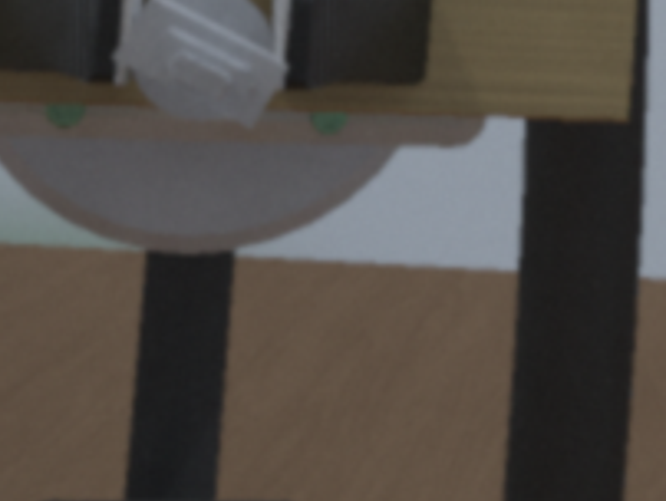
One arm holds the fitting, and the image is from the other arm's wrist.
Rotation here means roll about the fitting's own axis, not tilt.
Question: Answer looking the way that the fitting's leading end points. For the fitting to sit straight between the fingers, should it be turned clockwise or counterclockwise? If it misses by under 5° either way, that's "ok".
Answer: clockwise
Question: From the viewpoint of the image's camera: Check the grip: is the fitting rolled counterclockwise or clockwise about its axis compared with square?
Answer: clockwise
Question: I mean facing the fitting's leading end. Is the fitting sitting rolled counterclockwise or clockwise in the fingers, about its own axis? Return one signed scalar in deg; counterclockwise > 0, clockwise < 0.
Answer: -26
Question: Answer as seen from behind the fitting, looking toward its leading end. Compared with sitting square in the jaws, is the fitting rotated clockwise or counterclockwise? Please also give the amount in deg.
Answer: counterclockwise, 26°
